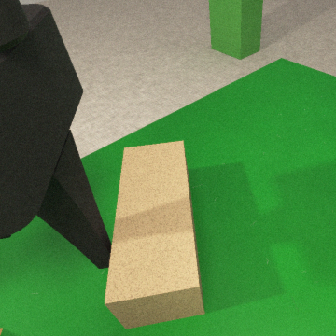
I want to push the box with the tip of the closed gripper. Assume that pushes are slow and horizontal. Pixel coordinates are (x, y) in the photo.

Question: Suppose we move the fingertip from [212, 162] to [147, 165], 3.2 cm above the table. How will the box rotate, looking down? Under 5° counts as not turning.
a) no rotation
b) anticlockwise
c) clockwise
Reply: b
